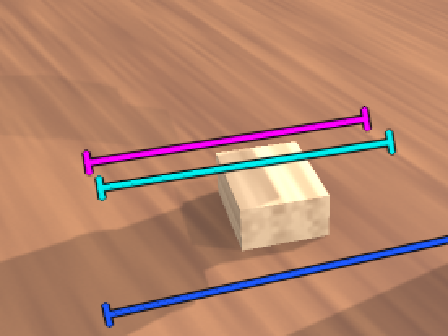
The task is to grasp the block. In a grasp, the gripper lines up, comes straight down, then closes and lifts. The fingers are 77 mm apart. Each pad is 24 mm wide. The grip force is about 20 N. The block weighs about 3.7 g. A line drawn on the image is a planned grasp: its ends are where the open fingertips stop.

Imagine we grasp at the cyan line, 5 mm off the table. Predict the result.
It's held firmly, and lifts cleanly.
